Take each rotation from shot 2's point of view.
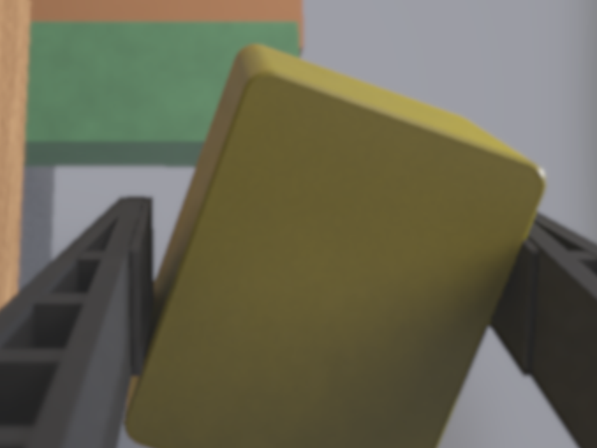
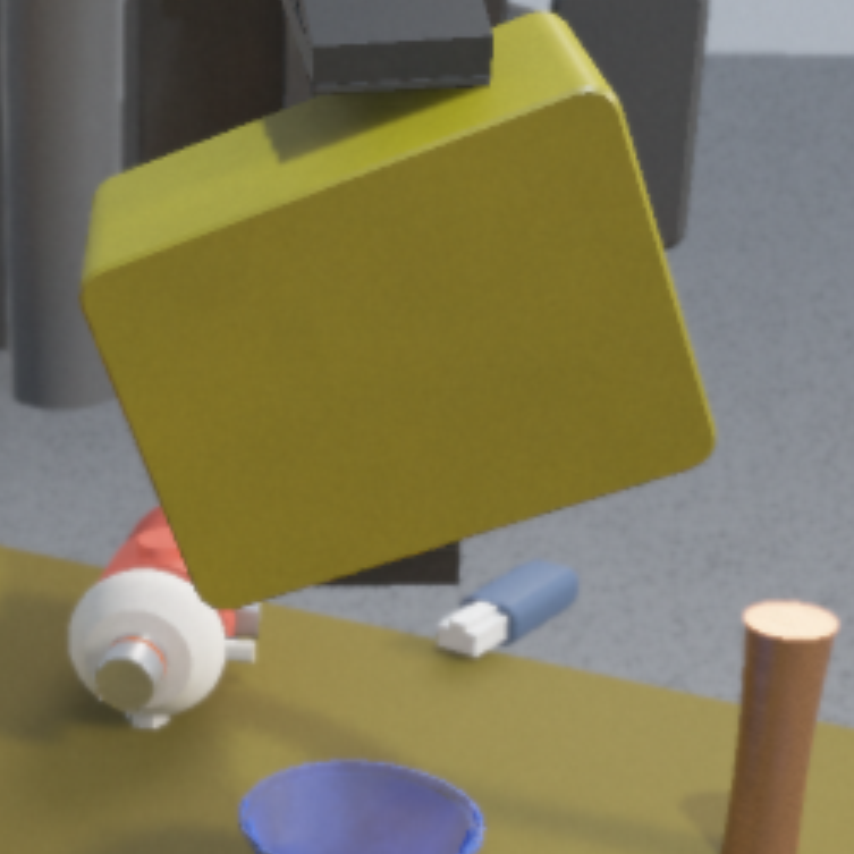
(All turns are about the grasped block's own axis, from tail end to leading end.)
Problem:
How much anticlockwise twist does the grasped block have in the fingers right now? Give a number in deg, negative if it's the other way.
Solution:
20
